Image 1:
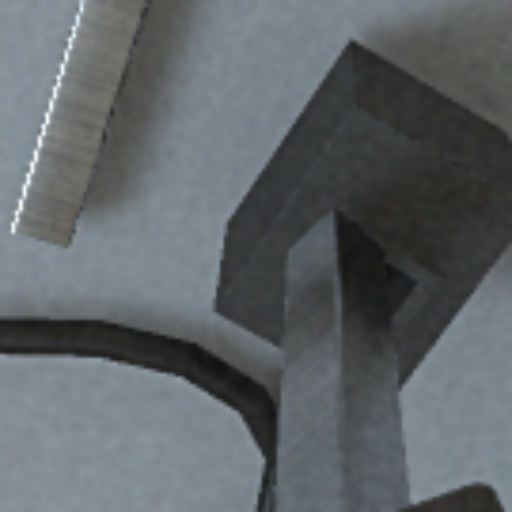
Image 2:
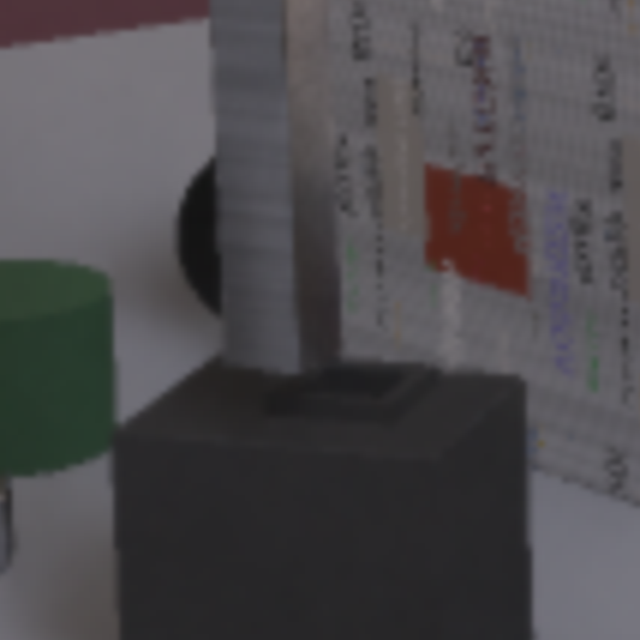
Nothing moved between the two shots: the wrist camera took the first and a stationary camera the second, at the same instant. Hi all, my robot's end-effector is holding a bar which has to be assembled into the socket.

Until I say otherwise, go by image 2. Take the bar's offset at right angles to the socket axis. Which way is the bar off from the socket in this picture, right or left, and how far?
Left, 7.6 mm
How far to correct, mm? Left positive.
-7.6 mm
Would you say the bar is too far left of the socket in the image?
Yes
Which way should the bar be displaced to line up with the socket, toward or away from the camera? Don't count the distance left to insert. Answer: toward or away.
away
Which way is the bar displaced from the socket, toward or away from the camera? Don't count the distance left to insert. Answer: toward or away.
toward
